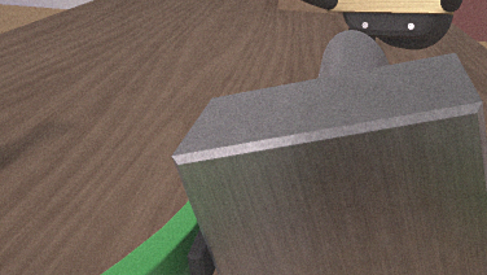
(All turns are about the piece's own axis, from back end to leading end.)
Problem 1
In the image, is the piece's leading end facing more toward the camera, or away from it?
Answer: Away
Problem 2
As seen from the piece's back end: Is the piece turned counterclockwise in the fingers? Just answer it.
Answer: Yes
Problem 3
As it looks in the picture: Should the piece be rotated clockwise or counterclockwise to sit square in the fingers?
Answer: Clockwise
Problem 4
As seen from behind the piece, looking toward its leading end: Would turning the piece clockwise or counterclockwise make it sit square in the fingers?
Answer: Clockwise
